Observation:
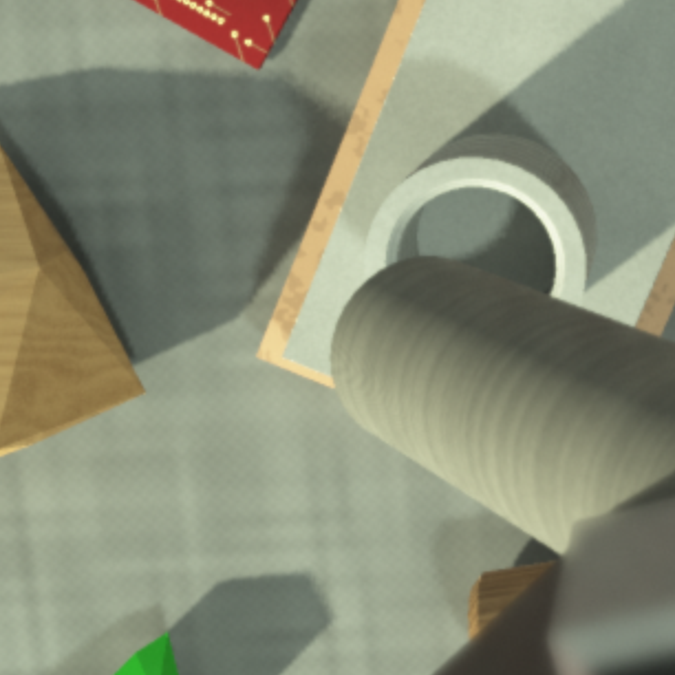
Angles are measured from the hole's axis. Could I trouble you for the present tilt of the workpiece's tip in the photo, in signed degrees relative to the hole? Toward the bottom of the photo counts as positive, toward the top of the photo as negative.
+1.6°
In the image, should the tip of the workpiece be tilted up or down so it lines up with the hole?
up
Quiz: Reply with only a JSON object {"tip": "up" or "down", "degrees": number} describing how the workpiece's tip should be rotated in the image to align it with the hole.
{"tip": "up", "degrees": 1.6}
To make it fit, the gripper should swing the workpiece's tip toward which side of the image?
Right
